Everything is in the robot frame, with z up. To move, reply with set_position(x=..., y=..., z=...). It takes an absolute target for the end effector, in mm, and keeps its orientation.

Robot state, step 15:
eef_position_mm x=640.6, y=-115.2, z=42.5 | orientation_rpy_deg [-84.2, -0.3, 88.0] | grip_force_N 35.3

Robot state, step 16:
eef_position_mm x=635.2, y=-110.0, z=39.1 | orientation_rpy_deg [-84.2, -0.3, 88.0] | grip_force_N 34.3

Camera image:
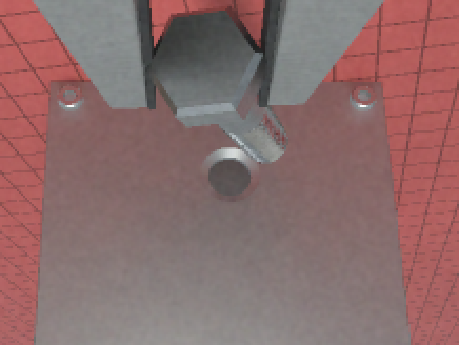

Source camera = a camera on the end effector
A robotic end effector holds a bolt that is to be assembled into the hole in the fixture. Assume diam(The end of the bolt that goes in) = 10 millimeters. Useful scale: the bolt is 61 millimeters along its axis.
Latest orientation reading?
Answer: [-84.2, -0.3, 88.0]

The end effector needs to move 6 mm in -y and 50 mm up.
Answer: set_position(x=635.2, y=-116.0, z=89.1)

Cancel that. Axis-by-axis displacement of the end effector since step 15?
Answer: x=-5.4, y=5.2, z=-3.4
